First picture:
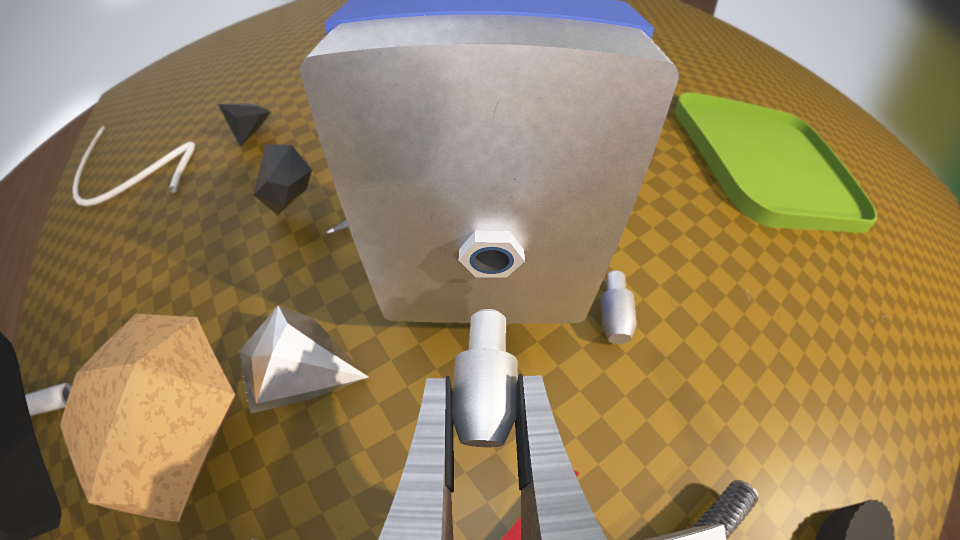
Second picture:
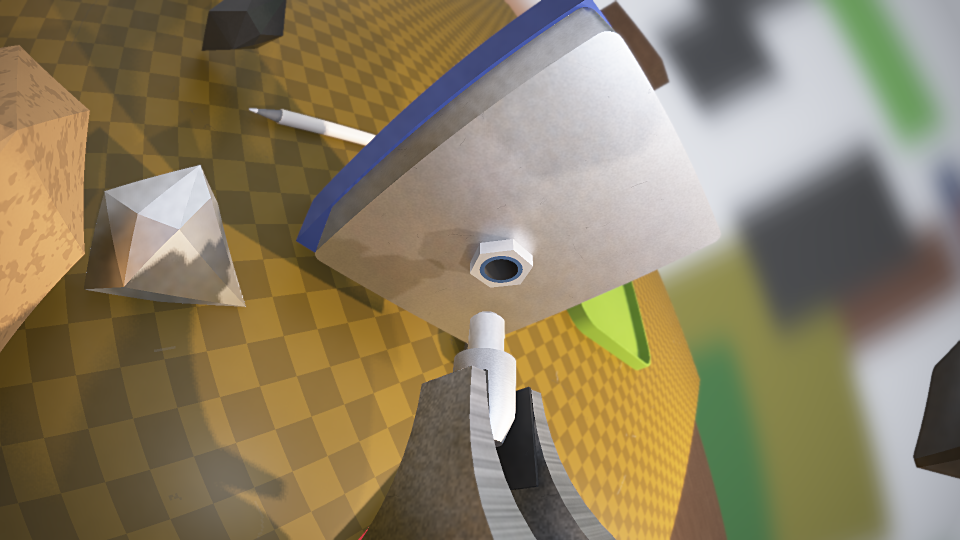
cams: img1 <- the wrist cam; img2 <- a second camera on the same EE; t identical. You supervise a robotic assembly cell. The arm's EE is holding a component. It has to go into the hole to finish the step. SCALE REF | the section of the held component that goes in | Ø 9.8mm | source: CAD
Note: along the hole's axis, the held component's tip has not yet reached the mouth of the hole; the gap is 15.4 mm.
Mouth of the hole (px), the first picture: (491, 260)
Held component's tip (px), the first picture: (488, 314)
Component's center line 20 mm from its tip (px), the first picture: (485, 382)
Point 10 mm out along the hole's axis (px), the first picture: (491, 289)
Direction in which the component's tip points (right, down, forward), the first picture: [0.05, -0.82, 0.57]
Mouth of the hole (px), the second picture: (501, 269)
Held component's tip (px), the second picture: (487, 317)
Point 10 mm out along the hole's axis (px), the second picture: (501, 297)
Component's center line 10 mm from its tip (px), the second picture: (485, 348)
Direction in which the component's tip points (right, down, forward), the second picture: [0.06, -0.77, 0.63]
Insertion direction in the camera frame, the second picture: [0.01, -0.78, 0.62]
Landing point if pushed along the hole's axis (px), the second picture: (487, 274)
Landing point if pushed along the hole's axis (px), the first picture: (488, 270)
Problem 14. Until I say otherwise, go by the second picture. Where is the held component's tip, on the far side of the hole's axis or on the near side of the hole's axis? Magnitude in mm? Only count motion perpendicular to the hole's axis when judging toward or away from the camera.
2.4 mm to the far side
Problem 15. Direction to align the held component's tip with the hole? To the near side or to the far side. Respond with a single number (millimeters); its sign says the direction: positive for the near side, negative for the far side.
2.4
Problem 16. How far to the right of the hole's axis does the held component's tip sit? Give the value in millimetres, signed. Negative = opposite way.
-4.2
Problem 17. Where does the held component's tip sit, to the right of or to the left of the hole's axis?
Left
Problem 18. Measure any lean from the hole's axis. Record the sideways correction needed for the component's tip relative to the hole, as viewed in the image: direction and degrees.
Left, 2.4°
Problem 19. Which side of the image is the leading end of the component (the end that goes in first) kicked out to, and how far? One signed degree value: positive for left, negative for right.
-2.4°
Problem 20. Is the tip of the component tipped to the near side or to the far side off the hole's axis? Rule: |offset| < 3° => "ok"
ok
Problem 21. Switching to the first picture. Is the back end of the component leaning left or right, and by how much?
Left, 2.4°
